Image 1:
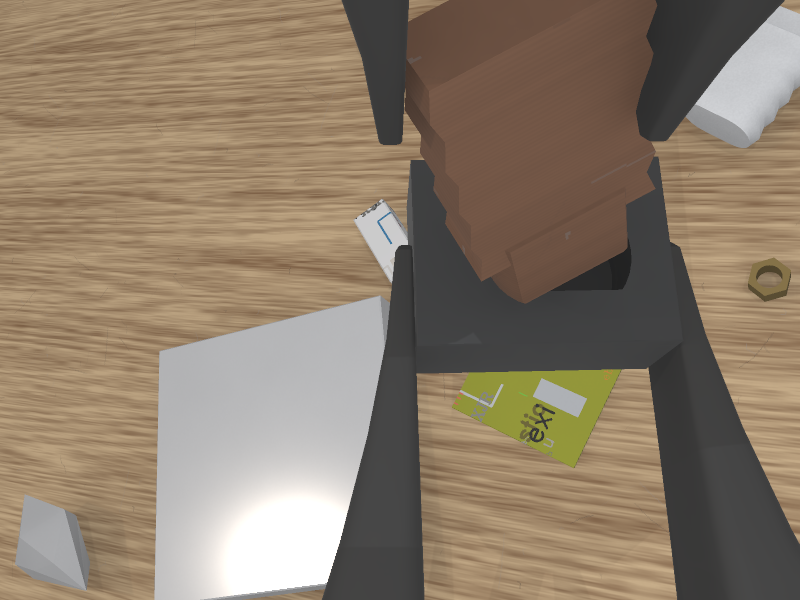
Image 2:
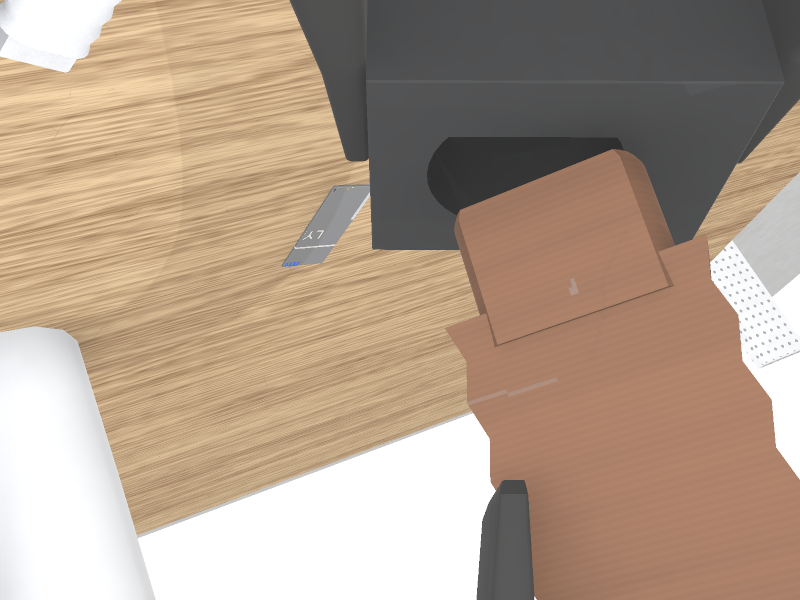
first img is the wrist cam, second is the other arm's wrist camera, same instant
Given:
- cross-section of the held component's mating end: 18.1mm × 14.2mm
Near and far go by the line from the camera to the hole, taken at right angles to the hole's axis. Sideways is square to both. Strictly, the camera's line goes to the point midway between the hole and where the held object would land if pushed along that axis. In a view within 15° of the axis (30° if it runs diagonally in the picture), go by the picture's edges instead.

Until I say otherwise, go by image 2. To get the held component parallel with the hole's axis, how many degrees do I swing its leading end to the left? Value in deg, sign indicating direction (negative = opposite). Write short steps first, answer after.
Leading end at [545, 195]
30 mm back along its center line: [656, 518]
If it were straight, that would be at [578, 521]
The difference has a component of 83.9 px to the right
At about 12.94 px/mm, that's 83.9 / 12.94 = 6.5 mm
Its tail end leans asin(6.5 / 30) = 13° that way, so its leading end points to the left
So: -13
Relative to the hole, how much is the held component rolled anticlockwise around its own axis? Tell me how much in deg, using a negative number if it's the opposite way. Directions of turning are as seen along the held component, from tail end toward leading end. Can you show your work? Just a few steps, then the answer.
Across its leading end, its midline runs from [460, 228] to [635, 159]
Matched to the hole, that would run from [457, 216] to [632, 173]
So it's rolled about 24° anticlockwise
So: 24
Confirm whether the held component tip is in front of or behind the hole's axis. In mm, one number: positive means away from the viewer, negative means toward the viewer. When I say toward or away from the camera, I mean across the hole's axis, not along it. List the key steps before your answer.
Image 2: leading end at [545, 195], hole at [524, 173]
Image 1: leading end at [555, 250], hole at [561, 252]
Let g be the gap along the axis, d the offset away from image 2's camera, and s the offset to the right in image 2
s ≈ 1.7 mm
In image 2 it looks 2.1 mm out along the axis: 0.81 g + 0.59 d - 0.01 s = 2.1
In image 1 it looks -0.8 mm across the axis (right is positive): -0.7 d - 0.72 s = -0.8
Solving: g = 3.1 mm, d = -0.6 mm
So: -0.6
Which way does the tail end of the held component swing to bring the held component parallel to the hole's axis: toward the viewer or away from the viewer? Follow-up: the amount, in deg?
Toward, 16°
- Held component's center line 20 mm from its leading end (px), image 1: [538, 152]
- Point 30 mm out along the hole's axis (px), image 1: [624, 143]
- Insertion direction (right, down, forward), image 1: [-0.02, 0.31, 0.95]
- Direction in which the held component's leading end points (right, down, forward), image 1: [0.25, 0.49, 0.84]
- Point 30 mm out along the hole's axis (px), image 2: [552, 484]
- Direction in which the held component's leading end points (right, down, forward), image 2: [-0.26, -0.93, 0.25]
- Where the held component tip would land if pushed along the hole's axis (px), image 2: [542, 168]
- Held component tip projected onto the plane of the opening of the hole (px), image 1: [550, 258]
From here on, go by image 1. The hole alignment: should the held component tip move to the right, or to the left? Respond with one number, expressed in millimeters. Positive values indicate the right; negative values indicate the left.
0.9
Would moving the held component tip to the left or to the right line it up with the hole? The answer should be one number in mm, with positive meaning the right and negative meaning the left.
0.9
